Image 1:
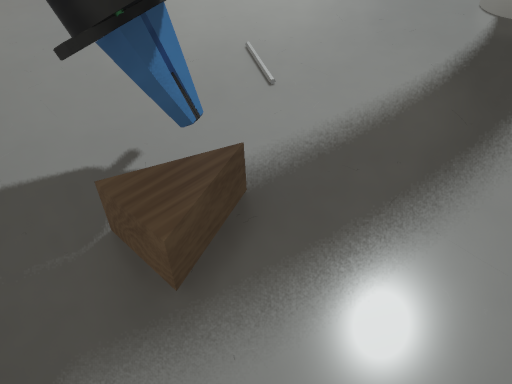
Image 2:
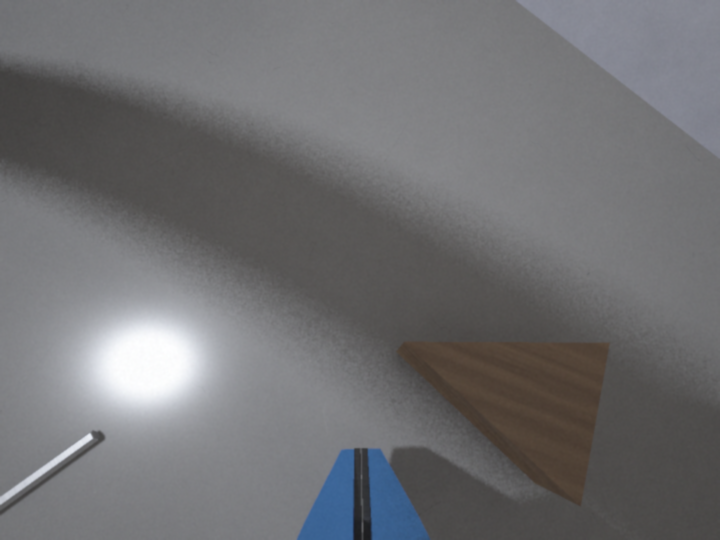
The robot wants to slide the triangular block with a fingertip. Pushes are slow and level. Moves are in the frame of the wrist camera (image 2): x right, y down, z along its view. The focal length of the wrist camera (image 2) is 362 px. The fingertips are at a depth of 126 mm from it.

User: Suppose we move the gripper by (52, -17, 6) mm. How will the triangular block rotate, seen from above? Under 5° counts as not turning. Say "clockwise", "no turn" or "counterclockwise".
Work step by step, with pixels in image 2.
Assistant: The push goes from (361, 459) to (502, 404).
In image 2, it goes mostly right.
The center of mass is at (511, 392). Projected to the push's height, it's at (524, 392).
The push's line passes through the center of mass.
Pushing right, through the center of mass, slides it with almost no turn.
Answer: no turn
